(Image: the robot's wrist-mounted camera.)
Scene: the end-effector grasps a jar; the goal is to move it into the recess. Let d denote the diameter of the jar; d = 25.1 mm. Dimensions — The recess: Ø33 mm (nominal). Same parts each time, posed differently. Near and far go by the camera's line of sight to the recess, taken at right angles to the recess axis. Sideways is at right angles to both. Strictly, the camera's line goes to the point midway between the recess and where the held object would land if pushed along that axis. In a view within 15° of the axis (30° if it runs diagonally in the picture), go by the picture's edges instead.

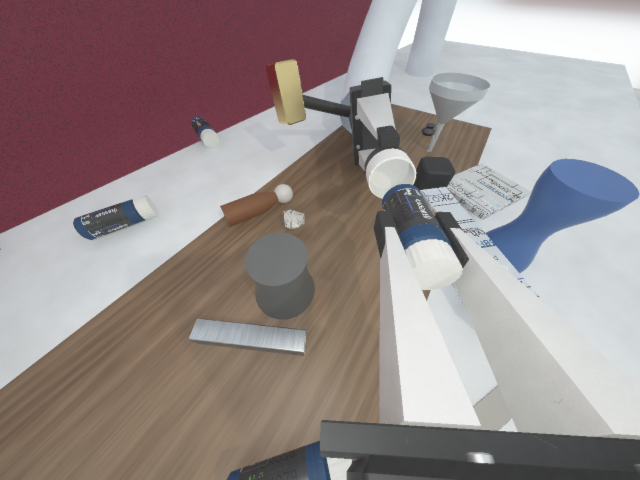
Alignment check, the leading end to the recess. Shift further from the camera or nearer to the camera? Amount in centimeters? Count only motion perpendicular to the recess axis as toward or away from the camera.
0.00 cm
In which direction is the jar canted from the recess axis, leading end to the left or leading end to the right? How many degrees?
0 degrees
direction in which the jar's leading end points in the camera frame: [0.05, -0.67, 0.74]

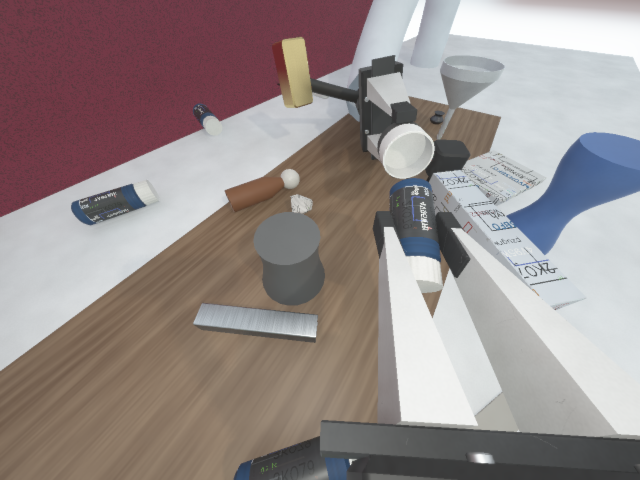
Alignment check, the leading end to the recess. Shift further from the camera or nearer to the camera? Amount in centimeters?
0.38 cm nearer
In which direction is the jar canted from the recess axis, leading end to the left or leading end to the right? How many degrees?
17 degrees right
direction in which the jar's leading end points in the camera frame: [0.15, -0.87, 0.46]

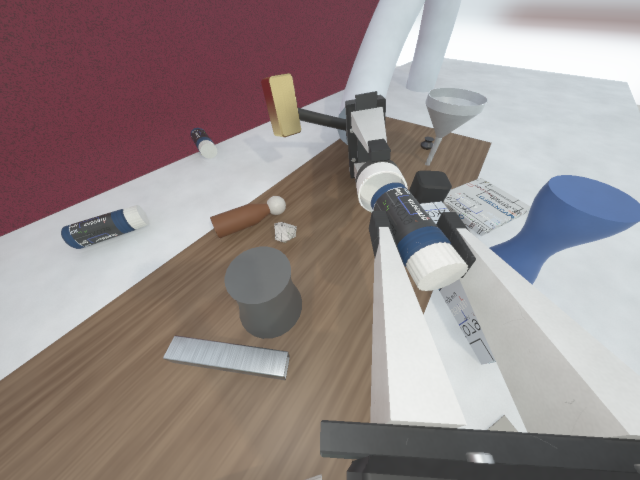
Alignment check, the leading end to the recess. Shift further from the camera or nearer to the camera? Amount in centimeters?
0.53 cm further
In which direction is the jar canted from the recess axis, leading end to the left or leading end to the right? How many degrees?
10 degrees left
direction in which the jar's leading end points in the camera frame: [-0.18, -0.72, 0.68]

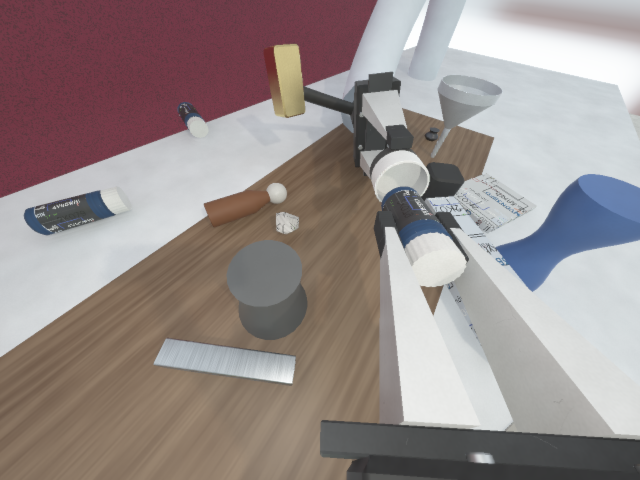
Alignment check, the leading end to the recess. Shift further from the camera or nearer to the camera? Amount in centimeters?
0.75 cm nearer
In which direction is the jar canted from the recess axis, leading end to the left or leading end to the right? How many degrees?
3 degrees left
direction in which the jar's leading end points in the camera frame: [0.05, -0.59, 0.81]

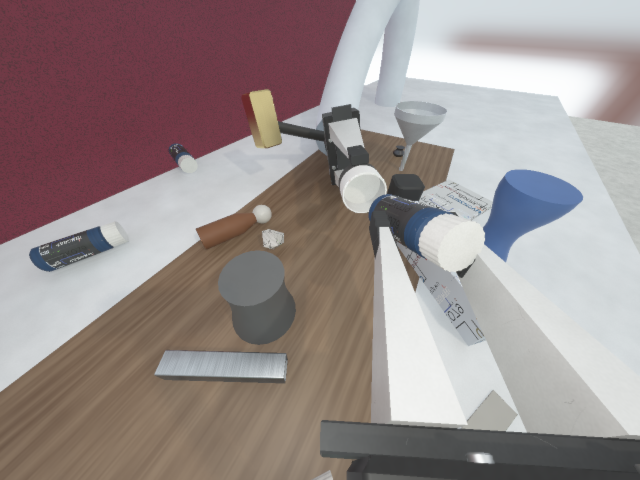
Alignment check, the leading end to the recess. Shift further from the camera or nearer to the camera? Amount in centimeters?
0.45 cm nearer
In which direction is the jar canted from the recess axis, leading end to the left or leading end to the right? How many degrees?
18 degrees left
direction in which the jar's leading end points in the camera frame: [-0.23, -0.33, 0.91]

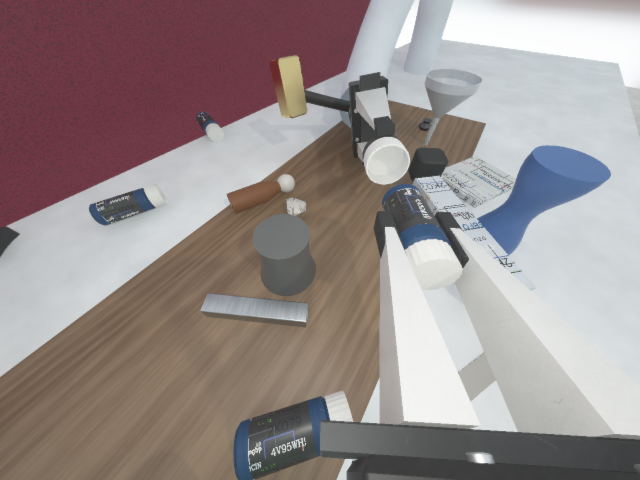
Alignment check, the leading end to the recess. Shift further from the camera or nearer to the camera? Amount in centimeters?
0.18 cm nearer
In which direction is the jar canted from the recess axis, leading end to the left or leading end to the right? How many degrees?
0 degrees
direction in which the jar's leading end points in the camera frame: [0.05, -0.67, 0.74]

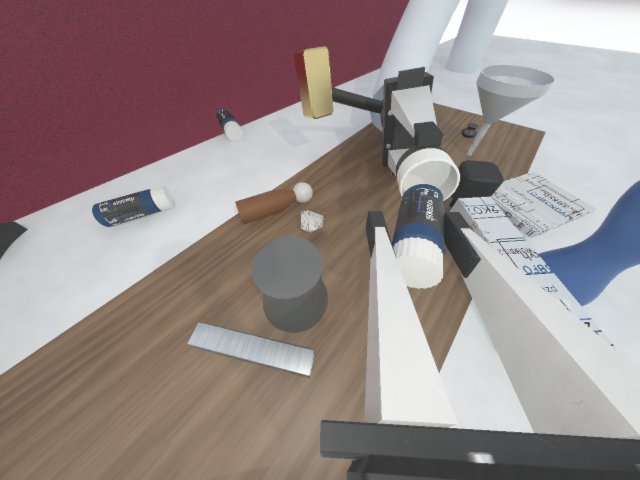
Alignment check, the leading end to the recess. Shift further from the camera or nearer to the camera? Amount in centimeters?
0.60 cm nearer
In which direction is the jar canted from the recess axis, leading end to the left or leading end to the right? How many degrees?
12 degrees right
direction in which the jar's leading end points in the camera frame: [0.38, -0.65, 0.66]

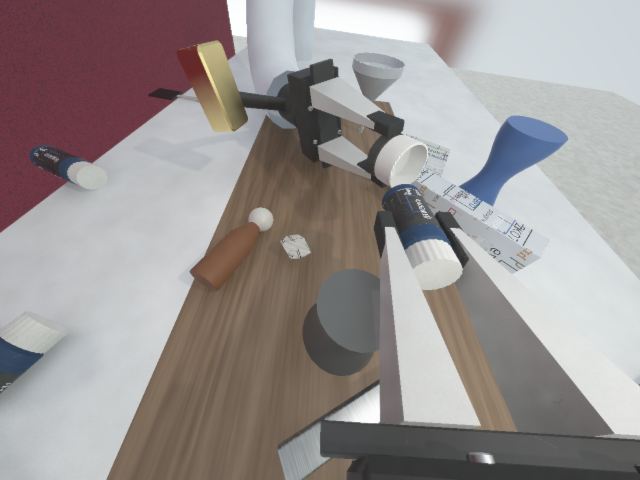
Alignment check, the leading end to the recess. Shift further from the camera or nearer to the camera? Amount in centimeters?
0.93 cm further
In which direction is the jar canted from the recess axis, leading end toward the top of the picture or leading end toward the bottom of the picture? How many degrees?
15 degrees up
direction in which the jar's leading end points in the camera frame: [0.05, -0.67, 0.74]
